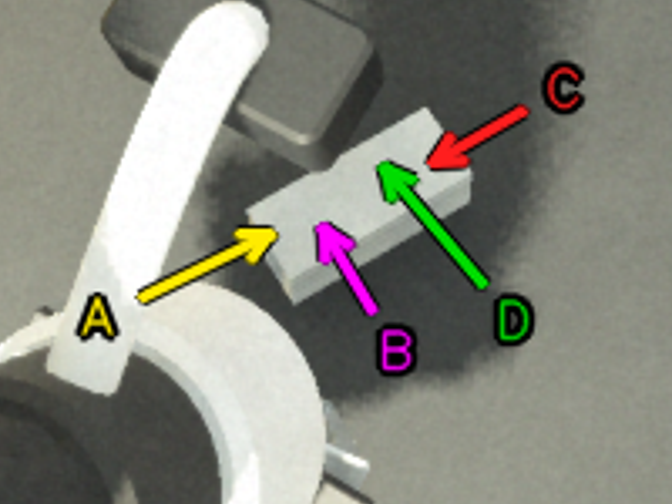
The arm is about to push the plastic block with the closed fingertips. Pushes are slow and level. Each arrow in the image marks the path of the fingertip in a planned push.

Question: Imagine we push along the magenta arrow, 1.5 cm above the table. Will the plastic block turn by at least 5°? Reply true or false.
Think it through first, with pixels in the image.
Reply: The push goes from (371, 309) to (323, 228).
In the image, it goes mostly up.
The center of mass is at (360, 205). Projected to the push's height, it's at (360, 200).
The push's line passes left of the center of mass.
Pushing up, left of the center of mass, turns it clockwise.
Answer: true
